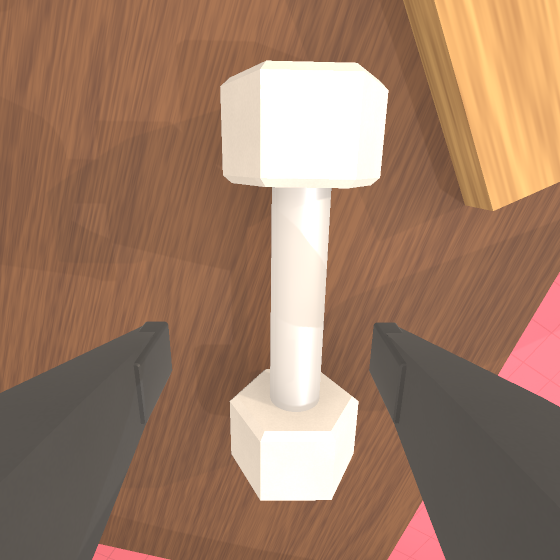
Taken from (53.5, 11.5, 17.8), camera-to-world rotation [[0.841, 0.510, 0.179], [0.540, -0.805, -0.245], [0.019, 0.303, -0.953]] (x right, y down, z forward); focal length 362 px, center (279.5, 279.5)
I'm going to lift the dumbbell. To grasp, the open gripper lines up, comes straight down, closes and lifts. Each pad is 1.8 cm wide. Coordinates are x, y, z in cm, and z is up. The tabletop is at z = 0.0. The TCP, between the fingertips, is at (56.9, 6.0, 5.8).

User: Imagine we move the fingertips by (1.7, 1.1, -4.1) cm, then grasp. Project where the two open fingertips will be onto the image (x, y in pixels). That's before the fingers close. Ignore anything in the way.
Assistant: (236, 303) and (390, 304)

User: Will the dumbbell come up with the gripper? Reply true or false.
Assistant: true

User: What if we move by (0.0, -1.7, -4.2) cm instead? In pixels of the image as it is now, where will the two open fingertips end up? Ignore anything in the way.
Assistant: (177, 332) and (328, 332)

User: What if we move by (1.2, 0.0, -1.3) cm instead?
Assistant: (205, 345) and (386, 345)

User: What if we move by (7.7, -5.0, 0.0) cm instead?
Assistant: (274, 516) and (440, 515)

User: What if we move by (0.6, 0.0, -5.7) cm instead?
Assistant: (210, 300) and (352, 301)

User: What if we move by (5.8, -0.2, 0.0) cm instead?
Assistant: (300, 420) and (484, 420)

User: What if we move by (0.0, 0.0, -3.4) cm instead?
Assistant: (190, 311) and (351, 312)

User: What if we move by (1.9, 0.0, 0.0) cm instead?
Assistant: (215, 371) and (410, 371)
